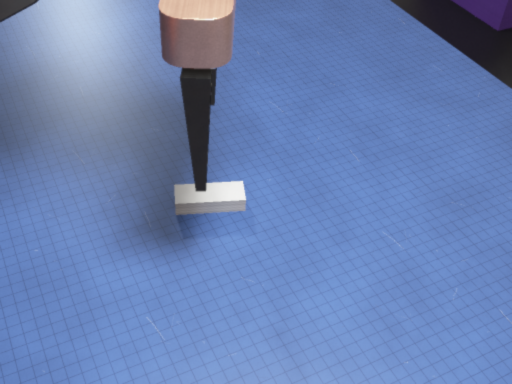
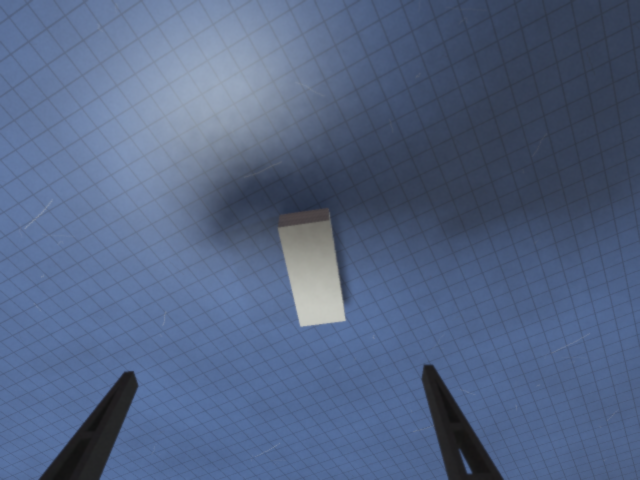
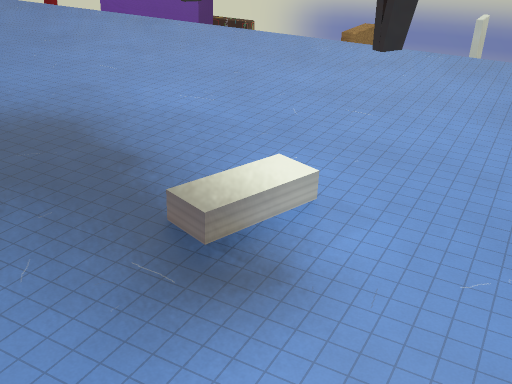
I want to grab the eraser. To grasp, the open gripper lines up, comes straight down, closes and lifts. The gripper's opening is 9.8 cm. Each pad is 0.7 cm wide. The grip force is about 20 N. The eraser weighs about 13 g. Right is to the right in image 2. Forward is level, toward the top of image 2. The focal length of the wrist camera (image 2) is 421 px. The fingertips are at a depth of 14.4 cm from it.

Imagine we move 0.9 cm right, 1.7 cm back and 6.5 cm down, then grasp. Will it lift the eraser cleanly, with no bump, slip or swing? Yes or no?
Yes

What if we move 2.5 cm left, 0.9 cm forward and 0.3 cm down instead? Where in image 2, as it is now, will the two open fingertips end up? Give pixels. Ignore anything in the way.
(58, 354) and (349, 348)

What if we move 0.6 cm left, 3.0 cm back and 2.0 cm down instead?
(156, 391) and (389, 385)

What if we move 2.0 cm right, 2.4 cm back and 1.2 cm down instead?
(211, 396) and (458, 390)

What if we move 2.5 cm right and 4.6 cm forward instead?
(190, 265) and (529, 258)

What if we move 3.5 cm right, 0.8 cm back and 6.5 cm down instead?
(261, 283) and (462, 279)

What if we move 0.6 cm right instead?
(155, 378) and (441, 371)

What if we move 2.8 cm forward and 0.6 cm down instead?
(123, 303) and (429, 296)
